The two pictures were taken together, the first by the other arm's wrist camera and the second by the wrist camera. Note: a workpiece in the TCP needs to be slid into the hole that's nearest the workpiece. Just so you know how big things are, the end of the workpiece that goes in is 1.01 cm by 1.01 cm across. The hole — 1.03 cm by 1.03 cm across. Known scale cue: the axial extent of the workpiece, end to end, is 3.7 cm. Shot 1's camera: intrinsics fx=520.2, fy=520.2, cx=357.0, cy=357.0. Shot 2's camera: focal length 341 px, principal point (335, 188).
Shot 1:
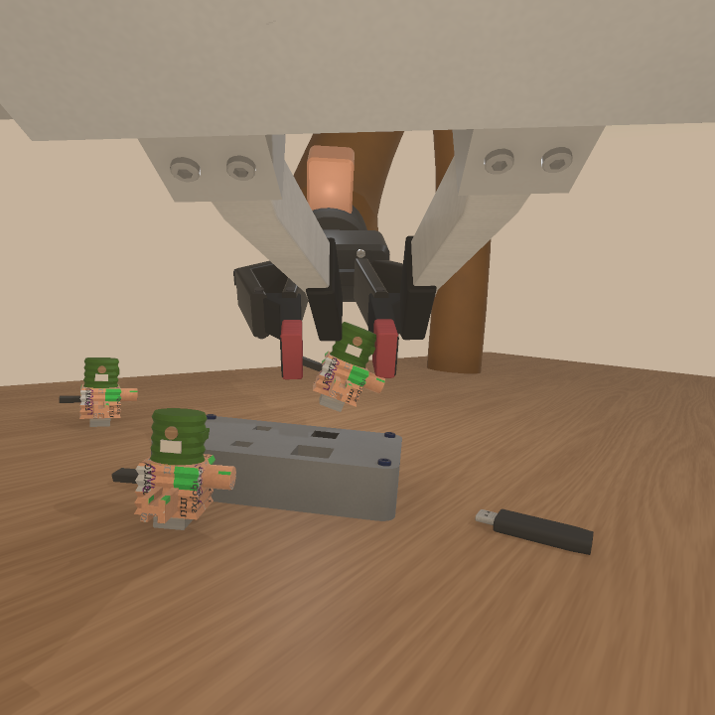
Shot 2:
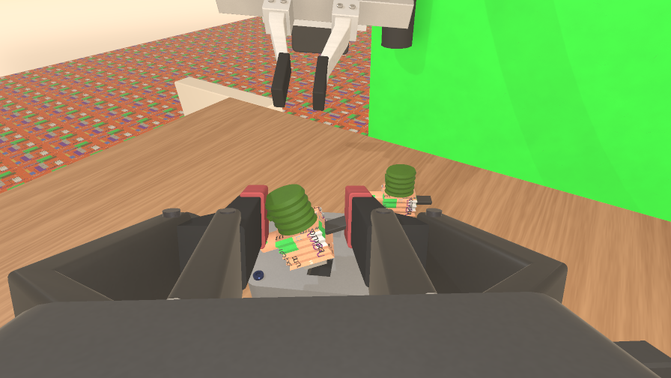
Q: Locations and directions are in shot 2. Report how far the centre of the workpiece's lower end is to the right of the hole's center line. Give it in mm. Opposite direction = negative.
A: -1.5
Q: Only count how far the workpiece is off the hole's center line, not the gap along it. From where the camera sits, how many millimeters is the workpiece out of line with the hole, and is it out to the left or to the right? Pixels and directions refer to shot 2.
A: 1.5 mm, to the left
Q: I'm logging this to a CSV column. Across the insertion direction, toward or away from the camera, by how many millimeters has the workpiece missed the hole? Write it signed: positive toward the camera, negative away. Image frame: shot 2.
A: 5.4
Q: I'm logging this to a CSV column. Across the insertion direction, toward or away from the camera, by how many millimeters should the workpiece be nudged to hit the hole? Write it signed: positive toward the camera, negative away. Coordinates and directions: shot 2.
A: -5.4
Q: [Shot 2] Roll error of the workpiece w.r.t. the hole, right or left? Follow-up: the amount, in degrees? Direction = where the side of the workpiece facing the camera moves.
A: 11.1 degrees right
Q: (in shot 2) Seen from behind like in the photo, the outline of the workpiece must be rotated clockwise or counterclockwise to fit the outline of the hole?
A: clockwise
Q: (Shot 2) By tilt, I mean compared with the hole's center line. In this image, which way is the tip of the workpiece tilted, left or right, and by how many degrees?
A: Right, 17.2 degrees
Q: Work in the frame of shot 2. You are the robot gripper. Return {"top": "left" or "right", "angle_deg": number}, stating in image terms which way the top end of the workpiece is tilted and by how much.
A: {"top": "left", "angle_deg": 17.2}
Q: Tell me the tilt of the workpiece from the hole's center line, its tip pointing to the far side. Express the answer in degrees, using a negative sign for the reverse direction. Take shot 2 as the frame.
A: -3.6
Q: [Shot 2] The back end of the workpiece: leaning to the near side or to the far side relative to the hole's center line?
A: Far side
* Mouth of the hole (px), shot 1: (325, 434)
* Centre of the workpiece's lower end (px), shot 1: (329, 405)
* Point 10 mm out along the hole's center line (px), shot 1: (326, 411)
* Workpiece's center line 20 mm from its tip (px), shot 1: (346, 363)
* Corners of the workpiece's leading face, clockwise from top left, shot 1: (319, 399), (339, 406), (340, 412), (319, 404)
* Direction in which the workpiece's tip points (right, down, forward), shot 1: [-0.37, 0.92, 0.11]
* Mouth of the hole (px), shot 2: (320, 266)
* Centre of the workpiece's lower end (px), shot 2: (316, 258)
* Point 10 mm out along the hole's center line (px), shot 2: (319, 252)
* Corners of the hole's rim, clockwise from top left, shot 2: (311, 257), (332, 259), (329, 276), (307, 274)
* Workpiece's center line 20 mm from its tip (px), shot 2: (298, 225)
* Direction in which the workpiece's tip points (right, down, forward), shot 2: [0.33, 0.78, 0.54]
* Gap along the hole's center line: 11.8 mm
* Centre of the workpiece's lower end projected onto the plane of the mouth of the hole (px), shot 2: (317, 276)
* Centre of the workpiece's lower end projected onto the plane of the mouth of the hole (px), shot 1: (327, 431)
